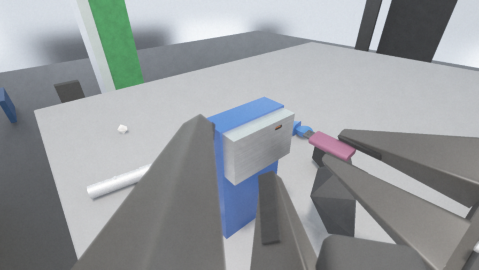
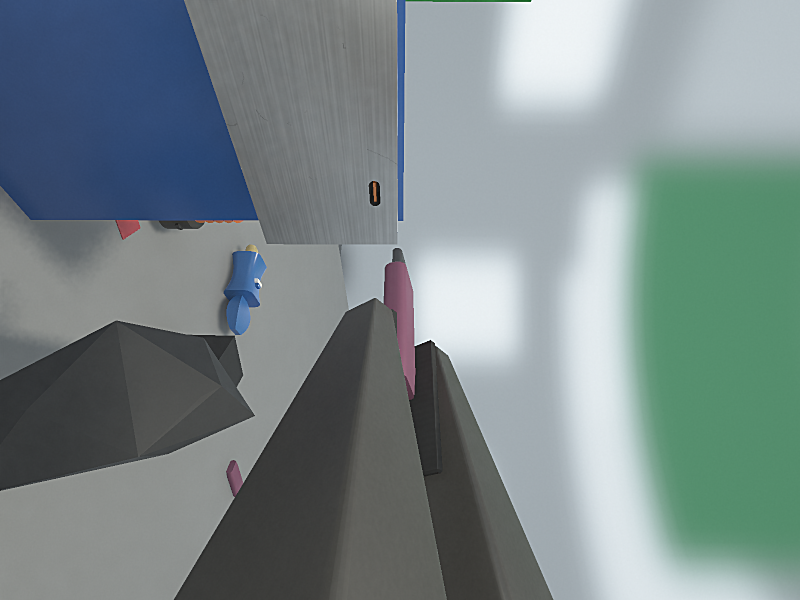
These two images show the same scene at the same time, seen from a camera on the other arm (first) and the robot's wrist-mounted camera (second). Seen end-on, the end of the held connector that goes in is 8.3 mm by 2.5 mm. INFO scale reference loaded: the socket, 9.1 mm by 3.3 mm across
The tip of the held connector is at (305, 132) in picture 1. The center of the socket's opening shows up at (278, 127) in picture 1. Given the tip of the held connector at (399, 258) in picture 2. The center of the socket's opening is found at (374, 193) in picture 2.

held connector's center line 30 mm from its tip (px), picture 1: (341, 150)
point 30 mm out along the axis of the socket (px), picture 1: (307, 142)
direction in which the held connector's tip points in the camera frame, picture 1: [-0.64, -0.41, 0.65]
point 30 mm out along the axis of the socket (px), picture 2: (369, 266)
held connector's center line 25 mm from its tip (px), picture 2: (399, 339)
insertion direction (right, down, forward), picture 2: [0.00, -0.78, 0.63]
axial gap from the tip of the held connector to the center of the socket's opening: 27.3 mm
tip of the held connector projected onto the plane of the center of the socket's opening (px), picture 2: (399, 194)
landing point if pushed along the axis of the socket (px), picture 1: (279, 119)
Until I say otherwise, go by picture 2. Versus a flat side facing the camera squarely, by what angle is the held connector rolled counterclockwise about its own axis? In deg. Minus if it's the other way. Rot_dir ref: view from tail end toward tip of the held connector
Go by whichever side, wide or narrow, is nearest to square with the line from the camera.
11.6
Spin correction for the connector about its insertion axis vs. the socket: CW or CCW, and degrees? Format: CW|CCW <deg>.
CW 11.6
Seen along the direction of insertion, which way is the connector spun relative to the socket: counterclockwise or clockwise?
It's spun counterclockwise.
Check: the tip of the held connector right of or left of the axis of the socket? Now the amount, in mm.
right, 7.5 mm
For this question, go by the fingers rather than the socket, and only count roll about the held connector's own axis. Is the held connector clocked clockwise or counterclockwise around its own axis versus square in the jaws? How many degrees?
clockwise, 25.4 degrees
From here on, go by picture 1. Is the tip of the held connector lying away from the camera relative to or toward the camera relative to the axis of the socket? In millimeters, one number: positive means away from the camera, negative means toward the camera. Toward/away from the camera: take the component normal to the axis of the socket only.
-4.5
